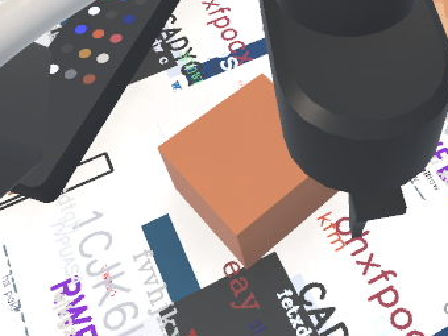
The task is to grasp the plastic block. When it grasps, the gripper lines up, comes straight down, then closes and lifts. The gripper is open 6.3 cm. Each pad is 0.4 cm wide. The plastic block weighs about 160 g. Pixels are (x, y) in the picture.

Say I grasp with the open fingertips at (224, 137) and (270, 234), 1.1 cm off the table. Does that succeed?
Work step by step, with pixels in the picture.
Way in: a finger hits the plastic block at (261, 208).
Answer: No
